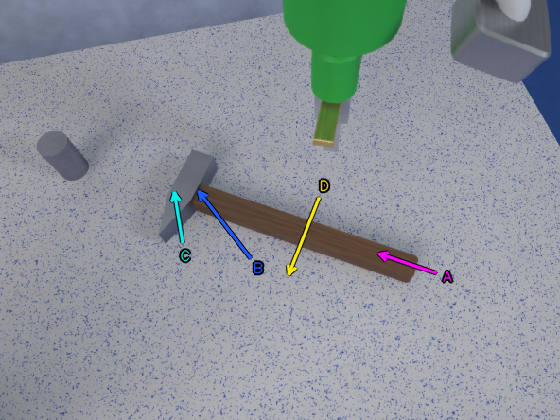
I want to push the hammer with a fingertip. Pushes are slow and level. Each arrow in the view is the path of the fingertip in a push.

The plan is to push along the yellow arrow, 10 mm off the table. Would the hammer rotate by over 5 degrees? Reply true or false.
true

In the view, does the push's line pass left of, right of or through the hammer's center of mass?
Right of it

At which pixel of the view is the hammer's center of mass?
(203, 195)

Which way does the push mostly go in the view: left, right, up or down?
down

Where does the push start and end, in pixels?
From (318, 198) to (288, 273)
